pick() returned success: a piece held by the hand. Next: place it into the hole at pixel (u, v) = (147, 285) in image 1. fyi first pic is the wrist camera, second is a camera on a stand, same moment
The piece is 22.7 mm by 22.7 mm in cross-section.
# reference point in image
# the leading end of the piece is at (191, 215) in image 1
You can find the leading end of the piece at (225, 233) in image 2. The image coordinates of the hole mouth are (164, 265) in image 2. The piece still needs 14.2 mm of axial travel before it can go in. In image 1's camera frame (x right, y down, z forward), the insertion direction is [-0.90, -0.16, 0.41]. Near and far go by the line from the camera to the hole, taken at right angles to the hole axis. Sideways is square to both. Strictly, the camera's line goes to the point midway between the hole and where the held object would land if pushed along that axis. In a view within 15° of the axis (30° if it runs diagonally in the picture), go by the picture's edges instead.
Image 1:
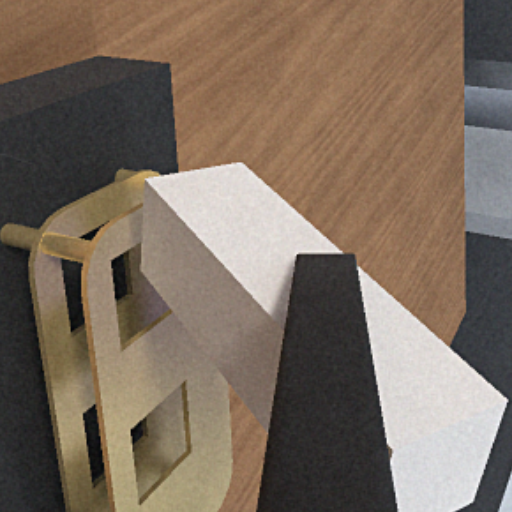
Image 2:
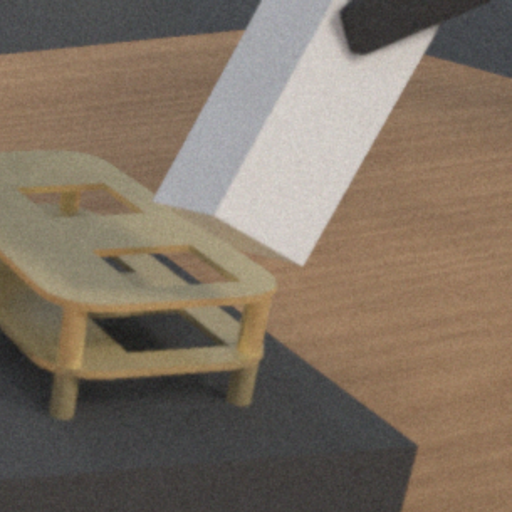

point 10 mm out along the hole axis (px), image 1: (183, 294)
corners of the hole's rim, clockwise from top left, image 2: (91, 250), (190, 244), (242, 281), (137, 288)
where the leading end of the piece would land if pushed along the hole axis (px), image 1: (138, 205)
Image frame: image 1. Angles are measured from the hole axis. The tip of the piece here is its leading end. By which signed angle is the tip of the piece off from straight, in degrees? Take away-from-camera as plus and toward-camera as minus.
+20.5°
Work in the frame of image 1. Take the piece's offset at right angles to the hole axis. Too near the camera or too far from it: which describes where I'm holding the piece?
Too near the camera.
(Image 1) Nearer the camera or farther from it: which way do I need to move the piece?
Farther from it.
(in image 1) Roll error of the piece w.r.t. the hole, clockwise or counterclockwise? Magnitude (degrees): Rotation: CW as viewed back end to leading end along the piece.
0.0°
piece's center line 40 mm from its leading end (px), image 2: (329, 46)
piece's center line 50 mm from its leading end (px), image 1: (319, 353)
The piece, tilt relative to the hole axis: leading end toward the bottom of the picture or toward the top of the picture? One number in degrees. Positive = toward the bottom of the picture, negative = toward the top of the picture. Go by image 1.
-24.1
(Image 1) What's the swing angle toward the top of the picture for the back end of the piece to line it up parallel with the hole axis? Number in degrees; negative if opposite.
+24.1
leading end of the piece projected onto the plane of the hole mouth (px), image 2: (213, 300)
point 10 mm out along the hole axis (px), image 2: (172, 220)
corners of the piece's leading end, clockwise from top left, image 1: (144, 178), (241, 162), (231, 248), (140, 270)
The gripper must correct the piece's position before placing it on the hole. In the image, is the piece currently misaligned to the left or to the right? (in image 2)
To the right
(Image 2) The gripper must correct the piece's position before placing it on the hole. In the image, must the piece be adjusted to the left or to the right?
To the left
